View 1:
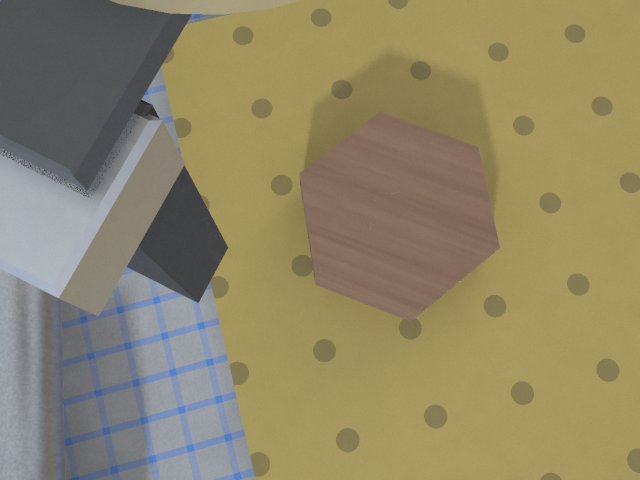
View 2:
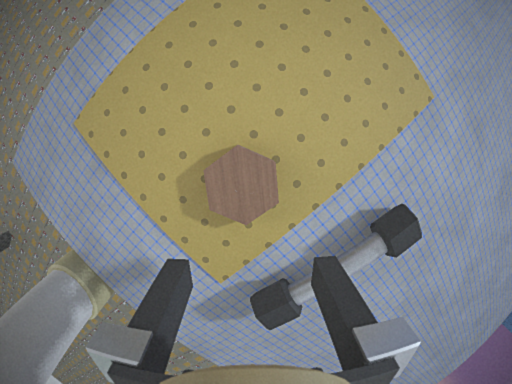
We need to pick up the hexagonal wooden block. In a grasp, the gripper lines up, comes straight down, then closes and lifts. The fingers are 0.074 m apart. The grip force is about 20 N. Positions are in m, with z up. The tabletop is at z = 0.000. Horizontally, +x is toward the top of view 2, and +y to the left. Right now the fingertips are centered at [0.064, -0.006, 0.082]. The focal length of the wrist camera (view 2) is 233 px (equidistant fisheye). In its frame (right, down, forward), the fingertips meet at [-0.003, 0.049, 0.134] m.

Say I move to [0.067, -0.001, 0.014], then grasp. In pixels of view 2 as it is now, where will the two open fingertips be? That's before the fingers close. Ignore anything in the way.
[203, 226] and [288, 225]

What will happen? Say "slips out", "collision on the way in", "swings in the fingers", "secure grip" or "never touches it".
slips out

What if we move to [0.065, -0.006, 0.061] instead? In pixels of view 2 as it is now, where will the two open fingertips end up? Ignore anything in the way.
[197, 254] and [305, 253]

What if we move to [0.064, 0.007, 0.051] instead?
[183, 249] and [284, 248]

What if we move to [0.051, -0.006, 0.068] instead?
[198, 277] and [305, 276]
